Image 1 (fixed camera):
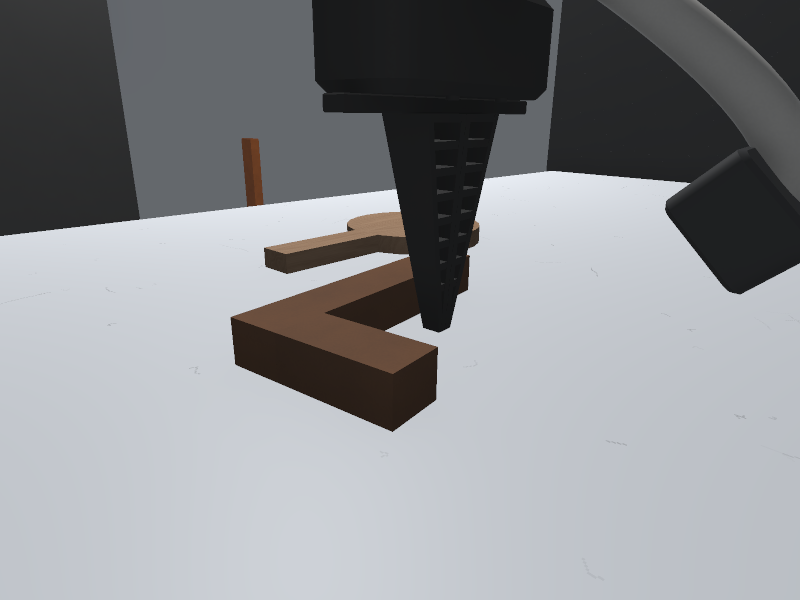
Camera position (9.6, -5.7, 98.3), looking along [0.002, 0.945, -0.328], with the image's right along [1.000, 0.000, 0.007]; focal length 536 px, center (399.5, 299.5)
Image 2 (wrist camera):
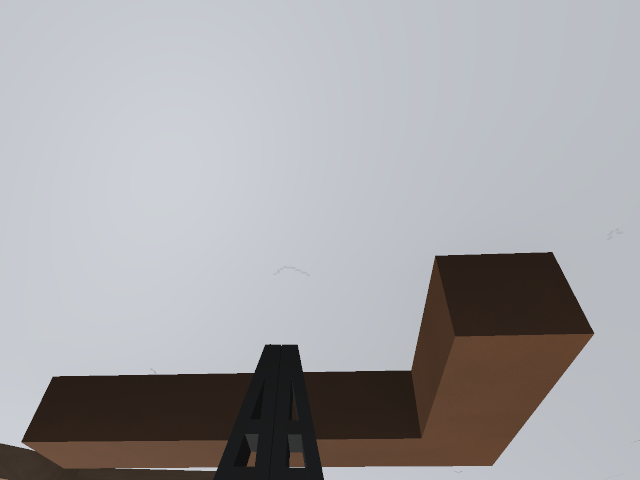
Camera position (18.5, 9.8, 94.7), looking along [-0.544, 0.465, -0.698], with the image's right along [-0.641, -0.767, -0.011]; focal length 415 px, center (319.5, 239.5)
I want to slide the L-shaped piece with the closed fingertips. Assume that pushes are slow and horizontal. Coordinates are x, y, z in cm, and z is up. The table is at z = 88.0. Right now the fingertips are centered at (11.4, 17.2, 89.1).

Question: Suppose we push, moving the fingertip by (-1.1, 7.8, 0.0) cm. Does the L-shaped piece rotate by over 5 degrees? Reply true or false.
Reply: true

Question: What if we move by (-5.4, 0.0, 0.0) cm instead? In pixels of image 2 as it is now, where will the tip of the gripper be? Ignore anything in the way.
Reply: (391, 415)

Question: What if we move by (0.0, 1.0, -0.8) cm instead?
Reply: (260, 338)
